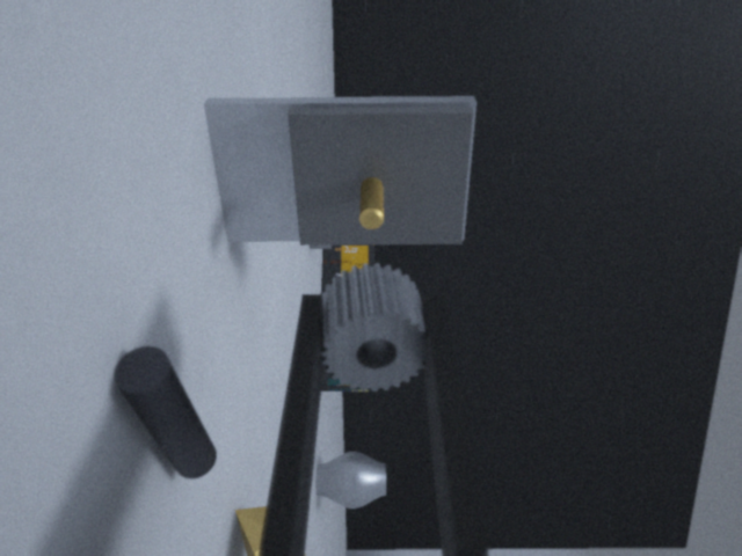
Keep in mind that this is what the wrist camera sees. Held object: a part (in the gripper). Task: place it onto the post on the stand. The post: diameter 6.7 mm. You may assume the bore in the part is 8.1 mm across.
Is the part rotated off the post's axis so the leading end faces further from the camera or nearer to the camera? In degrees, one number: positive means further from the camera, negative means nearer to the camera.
-2
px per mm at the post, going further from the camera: 3.2
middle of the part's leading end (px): (370, 303)
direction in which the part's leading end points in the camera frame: [-0.09, -0.60, 0.79]
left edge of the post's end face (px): (362, 220)
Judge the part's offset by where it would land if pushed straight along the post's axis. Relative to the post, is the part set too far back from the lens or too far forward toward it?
Too far forward toward the lens, 1.3 mm.
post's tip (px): (371, 220)
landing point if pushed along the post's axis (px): (370, 216)
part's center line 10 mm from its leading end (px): (374, 334)
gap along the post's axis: 3.91 cm
